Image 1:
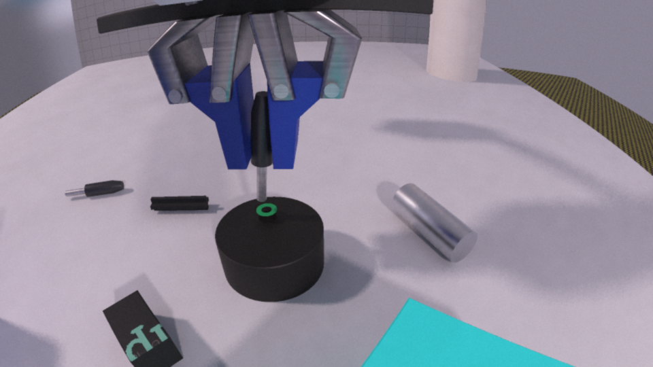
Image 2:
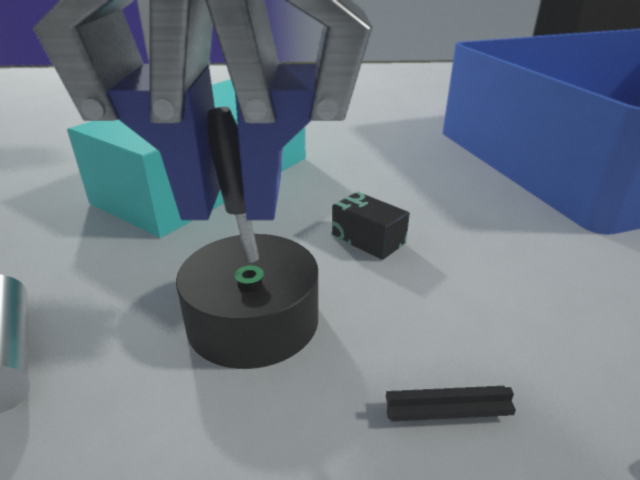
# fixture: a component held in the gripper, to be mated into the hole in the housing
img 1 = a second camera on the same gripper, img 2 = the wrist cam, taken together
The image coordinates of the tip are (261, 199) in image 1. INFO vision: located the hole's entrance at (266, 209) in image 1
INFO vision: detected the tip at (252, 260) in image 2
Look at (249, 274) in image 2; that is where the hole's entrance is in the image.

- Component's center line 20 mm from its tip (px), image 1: (261, 157)
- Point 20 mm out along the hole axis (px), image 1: (261, 168)
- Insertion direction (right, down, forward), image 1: [0.00, 0.84, 0.55]
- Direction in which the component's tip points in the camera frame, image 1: [-0.11, 0.83, 0.55]
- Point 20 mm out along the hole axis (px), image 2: (243, 217)
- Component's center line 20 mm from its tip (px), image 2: (239, 200)
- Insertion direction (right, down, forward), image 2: [0.00, 0.84, 0.55]
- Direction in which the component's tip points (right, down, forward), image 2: [0.11, 0.83, 0.54]
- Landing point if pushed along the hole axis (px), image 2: (254, 273)
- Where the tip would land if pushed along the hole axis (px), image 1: (262, 209)
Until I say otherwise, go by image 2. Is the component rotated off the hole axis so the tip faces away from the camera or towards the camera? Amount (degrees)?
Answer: 1° towards
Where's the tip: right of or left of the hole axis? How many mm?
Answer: 1.5 mm right
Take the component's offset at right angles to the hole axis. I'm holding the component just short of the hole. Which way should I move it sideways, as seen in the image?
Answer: Left.
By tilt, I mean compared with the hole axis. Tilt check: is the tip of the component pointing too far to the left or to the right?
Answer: right
